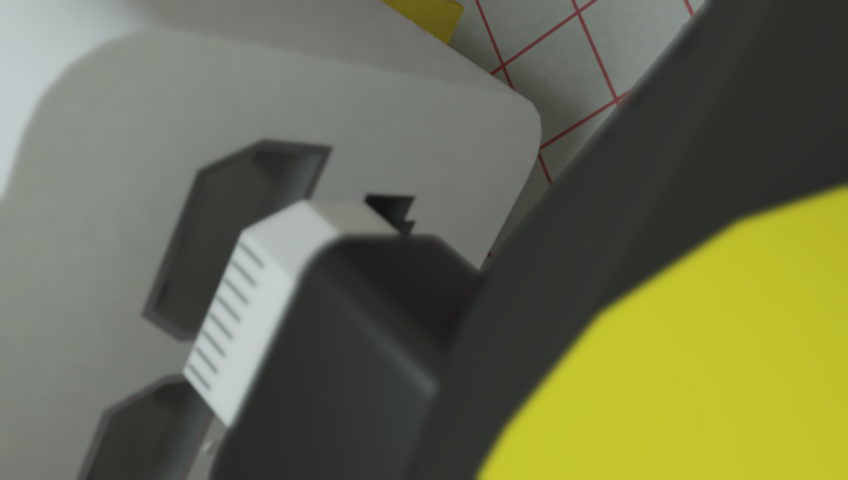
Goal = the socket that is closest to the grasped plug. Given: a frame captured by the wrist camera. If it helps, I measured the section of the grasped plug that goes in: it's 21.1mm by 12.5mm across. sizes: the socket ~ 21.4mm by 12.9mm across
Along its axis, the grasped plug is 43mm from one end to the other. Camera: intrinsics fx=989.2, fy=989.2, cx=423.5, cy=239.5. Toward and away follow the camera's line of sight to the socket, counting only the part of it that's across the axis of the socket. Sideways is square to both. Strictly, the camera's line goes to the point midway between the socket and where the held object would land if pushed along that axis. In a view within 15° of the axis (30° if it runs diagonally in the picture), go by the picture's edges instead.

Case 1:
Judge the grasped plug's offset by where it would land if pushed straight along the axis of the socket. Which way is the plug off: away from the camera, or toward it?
toward
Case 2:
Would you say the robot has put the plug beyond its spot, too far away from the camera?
No
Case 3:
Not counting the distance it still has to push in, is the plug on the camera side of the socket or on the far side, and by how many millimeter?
On the camera side, 3.4 mm.
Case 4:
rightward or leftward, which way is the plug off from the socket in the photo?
leftward
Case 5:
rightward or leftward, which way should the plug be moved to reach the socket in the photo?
rightward
